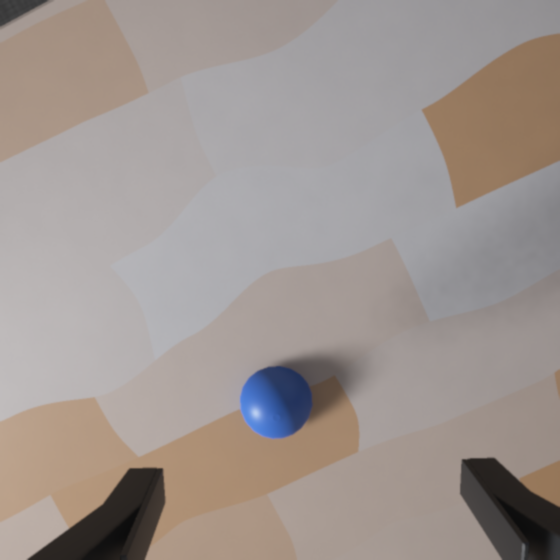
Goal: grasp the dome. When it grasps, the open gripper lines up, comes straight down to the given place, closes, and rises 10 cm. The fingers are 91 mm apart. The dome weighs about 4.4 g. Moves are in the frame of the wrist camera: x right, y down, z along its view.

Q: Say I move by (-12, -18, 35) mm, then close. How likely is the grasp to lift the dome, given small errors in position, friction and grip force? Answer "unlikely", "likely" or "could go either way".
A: unlikely

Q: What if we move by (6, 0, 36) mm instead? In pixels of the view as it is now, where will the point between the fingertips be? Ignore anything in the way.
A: (320, 438)

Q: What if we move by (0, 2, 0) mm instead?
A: (312, 487)

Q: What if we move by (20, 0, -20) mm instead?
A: (396, 515)

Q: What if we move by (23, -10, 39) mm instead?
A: (364, 411)
